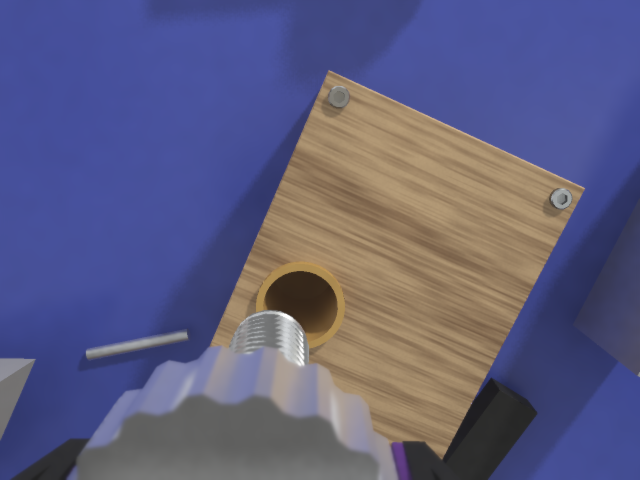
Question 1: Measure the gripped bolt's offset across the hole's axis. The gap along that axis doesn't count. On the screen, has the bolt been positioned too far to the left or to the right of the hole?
It has been positioned too far to the left.
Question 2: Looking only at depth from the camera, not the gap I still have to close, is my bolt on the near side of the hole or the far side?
It's on the far side.
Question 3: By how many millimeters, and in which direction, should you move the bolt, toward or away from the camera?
4.7 mm toward the camera
